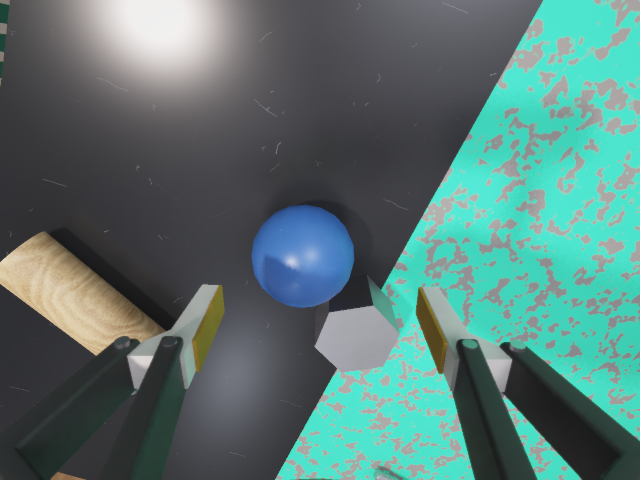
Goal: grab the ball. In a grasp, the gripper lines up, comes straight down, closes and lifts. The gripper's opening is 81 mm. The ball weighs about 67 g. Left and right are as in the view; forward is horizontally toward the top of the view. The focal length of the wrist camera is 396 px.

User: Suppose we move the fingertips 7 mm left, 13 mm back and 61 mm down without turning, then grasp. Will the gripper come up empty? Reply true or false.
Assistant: false

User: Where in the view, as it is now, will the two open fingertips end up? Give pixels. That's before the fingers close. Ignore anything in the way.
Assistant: (236, 262) and (378, 264)

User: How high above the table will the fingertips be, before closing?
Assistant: 37 mm

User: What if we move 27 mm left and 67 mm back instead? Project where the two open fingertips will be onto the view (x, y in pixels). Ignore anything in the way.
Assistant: (181, 418) and (348, 420)

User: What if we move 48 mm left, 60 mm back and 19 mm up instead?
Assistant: (115, 441) and (302, 443)
